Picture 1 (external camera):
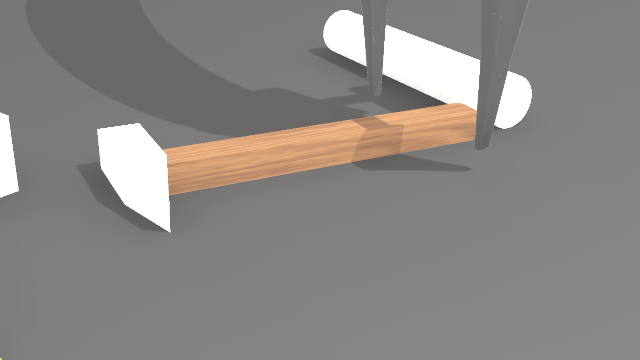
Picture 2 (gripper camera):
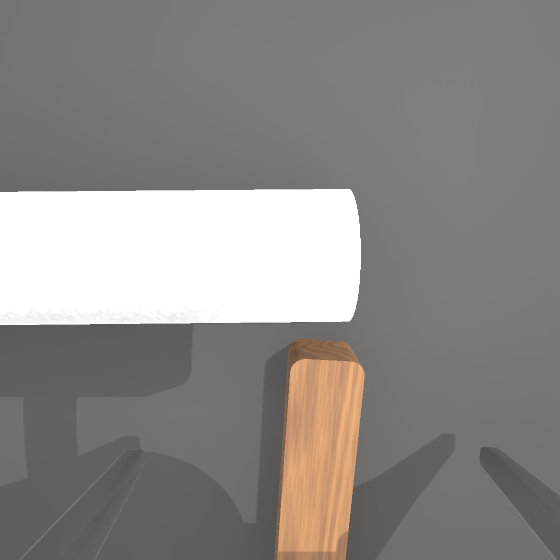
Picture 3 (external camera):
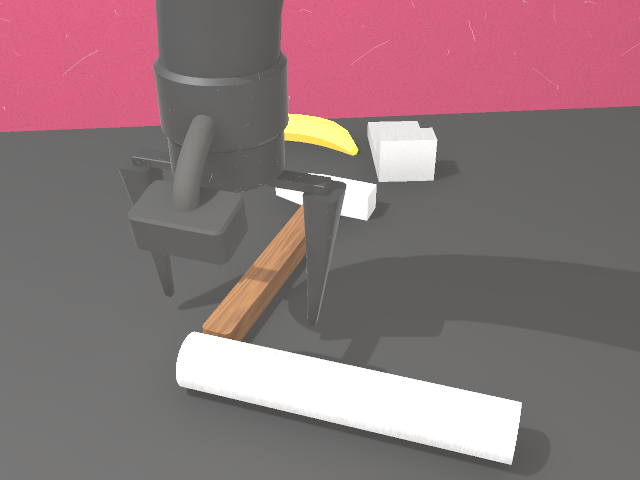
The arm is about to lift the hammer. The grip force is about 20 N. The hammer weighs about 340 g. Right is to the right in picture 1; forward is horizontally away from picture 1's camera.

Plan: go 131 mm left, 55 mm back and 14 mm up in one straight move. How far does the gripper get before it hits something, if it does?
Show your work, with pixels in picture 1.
Path of the gripper's tip: [423, 119] to [190, 126]
Height above the table: 14 mm to 28 mm
Nothing is in the way.
Answer: All the way
